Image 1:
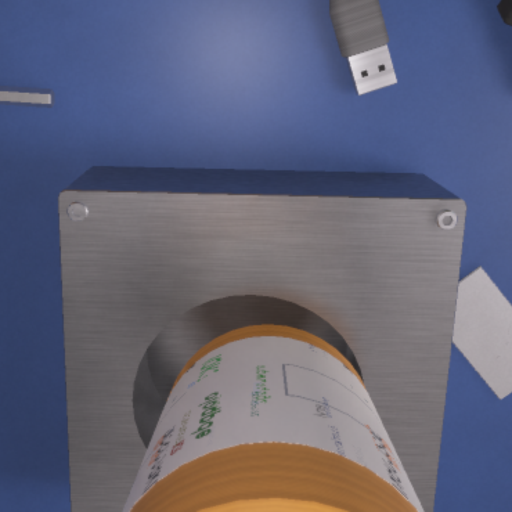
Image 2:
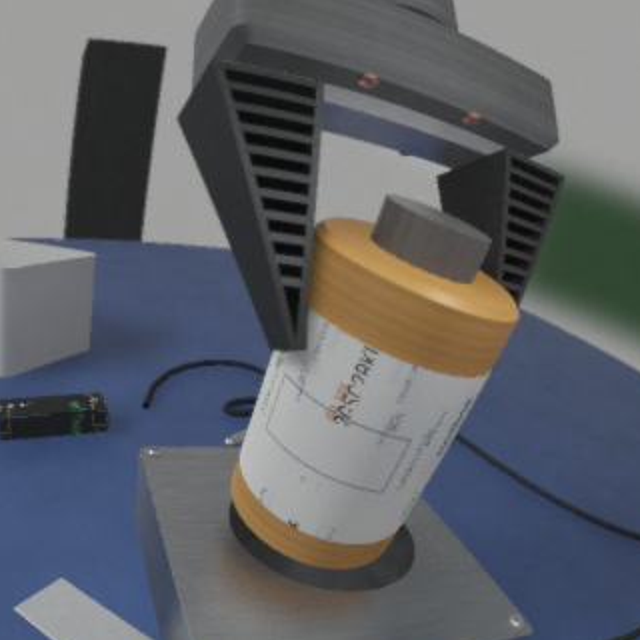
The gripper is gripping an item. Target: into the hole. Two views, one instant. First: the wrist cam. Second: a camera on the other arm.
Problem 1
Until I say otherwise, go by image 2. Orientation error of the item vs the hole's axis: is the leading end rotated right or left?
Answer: left

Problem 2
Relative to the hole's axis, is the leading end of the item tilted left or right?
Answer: left

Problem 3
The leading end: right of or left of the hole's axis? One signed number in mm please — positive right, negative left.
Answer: -6

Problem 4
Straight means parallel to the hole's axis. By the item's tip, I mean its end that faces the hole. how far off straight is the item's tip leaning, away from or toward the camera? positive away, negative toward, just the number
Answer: +8°

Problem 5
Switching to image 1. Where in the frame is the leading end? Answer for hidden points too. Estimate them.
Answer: (268, 425)

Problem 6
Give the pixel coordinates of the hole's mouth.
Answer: (248, 403)

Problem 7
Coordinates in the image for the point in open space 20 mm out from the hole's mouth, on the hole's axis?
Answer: (250, 449)

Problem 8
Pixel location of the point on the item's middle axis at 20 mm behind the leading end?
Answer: (269, 461)

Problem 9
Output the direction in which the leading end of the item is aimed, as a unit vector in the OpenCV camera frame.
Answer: [0.05, -0.03, 1.00]

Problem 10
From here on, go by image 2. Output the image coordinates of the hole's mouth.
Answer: (324, 526)

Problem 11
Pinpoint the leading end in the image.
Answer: (311, 506)

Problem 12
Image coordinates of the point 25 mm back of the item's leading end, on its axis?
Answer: (338, 449)

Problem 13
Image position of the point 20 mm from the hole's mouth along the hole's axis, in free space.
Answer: (338, 476)

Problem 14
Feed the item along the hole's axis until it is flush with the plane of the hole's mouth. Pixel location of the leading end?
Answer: (307, 522)

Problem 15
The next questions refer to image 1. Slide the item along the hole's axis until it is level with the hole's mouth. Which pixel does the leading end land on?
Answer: (267, 411)

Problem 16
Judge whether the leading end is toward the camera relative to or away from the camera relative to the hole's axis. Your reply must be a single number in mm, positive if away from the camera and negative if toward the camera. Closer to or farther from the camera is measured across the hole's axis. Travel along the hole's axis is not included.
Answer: 3
